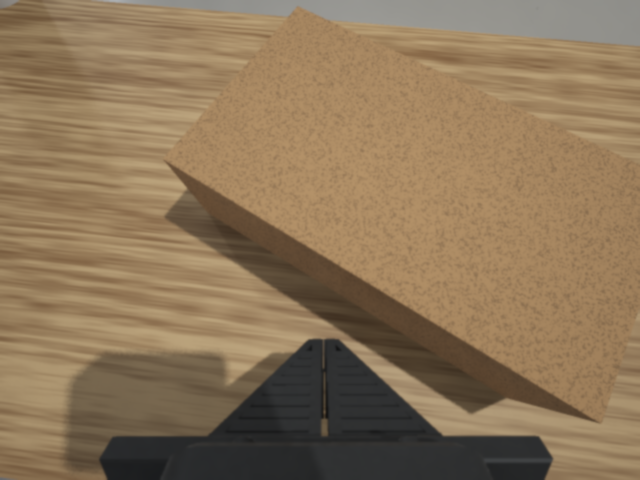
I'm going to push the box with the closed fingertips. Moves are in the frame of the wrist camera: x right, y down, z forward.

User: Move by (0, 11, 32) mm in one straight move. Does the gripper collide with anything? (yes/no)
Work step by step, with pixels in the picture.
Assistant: Path of the gripper's tip: (323, 343) to (323, 344)
Height above the table: 50 mm to 16 mm
Nothing is in the way.
Answer: no
